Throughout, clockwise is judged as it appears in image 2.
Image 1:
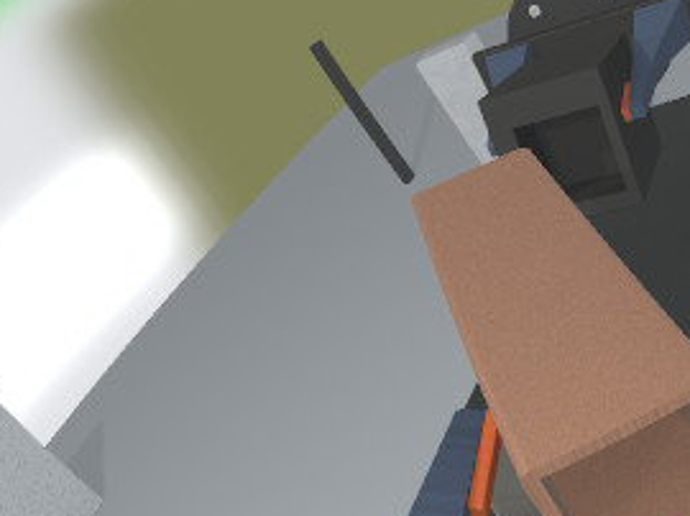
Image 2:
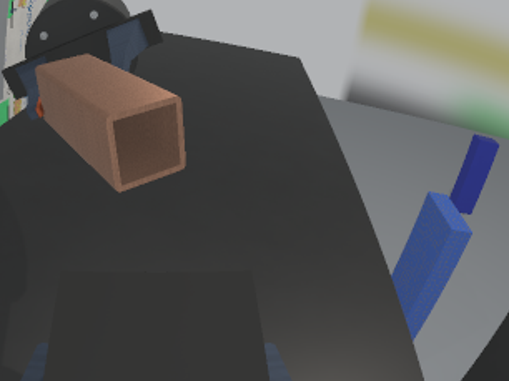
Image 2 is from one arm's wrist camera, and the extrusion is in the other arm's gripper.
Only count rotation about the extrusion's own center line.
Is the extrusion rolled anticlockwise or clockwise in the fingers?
clockwise
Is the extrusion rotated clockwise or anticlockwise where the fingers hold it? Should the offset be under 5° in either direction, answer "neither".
clockwise
